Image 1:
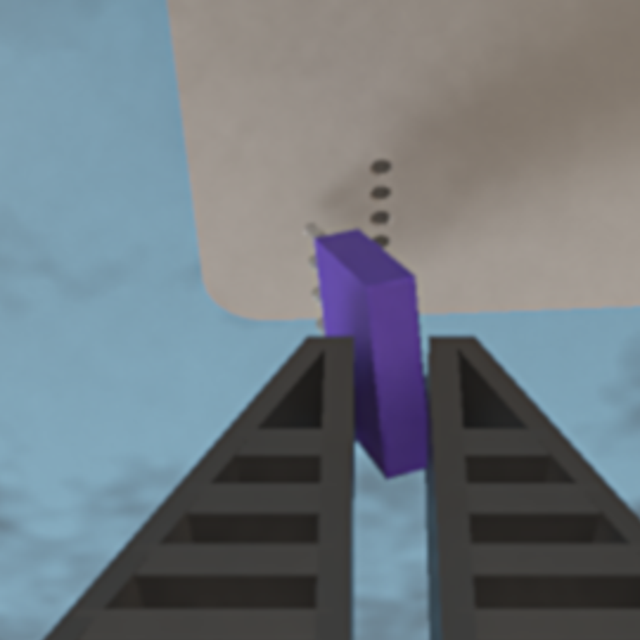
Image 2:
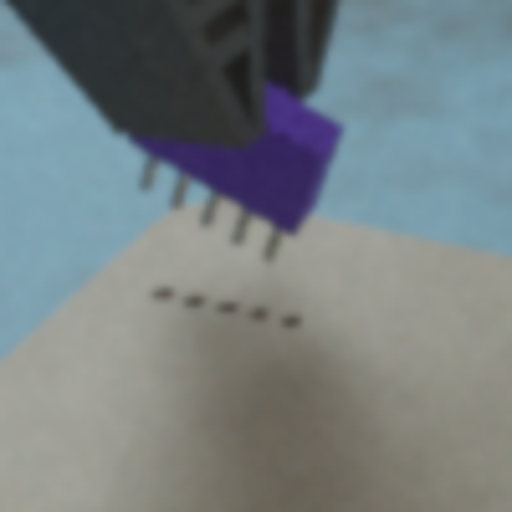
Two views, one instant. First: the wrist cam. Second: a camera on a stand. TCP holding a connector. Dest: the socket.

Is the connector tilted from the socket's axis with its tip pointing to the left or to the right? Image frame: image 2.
left

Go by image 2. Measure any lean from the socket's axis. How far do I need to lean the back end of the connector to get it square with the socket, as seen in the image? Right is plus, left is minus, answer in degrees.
-12°

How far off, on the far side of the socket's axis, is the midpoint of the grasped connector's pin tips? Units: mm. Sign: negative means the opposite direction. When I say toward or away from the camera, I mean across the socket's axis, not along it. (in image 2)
+9

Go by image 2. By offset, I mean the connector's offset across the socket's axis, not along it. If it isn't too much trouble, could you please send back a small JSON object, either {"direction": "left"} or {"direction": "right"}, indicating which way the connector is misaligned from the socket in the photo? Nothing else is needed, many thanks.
{"direction": "left"}

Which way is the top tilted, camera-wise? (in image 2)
Toward the camera.

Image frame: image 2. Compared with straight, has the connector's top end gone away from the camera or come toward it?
Toward
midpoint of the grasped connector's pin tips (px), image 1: (317, 292)
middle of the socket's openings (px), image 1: (380, 219)
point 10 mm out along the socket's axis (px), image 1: (387, 290)
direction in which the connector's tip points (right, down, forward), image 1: [-0.34, -0.28, 0.90]
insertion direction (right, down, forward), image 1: [-0.05, -0.70, 0.71]
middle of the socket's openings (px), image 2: (227, 307)
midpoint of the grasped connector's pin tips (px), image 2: (206, 222)
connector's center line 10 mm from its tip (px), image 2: (223, 169)
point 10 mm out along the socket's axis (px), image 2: (218, 219)
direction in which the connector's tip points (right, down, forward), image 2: [-0.37, 0.51, 0.78]
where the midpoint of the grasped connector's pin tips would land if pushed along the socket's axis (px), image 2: (211, 263)
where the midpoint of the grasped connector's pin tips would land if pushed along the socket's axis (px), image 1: (316, 259)
